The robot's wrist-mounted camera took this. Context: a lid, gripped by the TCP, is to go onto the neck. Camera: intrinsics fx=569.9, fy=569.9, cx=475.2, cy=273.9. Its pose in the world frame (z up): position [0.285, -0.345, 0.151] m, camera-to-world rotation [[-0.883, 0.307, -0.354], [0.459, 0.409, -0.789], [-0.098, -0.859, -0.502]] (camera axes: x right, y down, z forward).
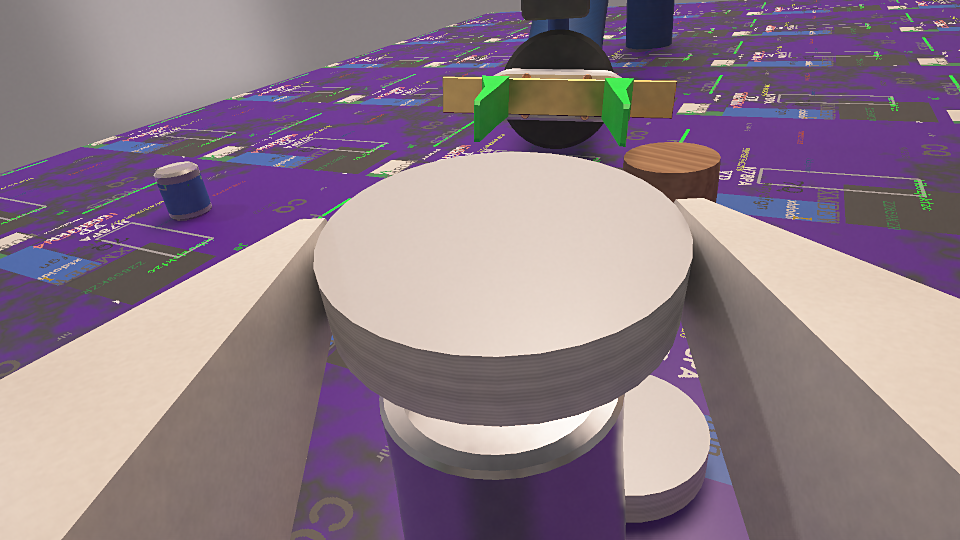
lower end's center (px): (502, 292)
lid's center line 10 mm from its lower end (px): (499, 240)
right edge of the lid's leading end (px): (671, 280)
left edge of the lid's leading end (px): (334, 303)
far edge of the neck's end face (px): (494, 311)
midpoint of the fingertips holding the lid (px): (499, 241)
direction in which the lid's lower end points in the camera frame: [0.07, 0.81, 0.58]
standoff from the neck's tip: 29.8 mm
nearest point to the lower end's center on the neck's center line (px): (487, 252)
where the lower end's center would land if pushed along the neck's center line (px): (513, 424)
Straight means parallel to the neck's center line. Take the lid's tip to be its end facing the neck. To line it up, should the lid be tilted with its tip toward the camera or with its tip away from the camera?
Tilt it 5° with its tip toward the camera.
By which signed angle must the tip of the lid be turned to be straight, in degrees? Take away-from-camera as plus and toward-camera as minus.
-5°
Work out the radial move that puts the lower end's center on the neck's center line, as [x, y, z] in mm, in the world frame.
[-4.5, -13.4, 0.0]
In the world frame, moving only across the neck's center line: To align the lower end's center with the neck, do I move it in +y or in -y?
-y
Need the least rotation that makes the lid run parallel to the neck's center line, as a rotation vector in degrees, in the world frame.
[6, -1, 0]
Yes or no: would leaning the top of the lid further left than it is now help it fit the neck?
yes
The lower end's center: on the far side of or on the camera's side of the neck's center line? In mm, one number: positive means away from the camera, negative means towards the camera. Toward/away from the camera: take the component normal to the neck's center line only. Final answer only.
-14.0
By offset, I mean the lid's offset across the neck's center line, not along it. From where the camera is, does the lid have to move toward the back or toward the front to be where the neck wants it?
back
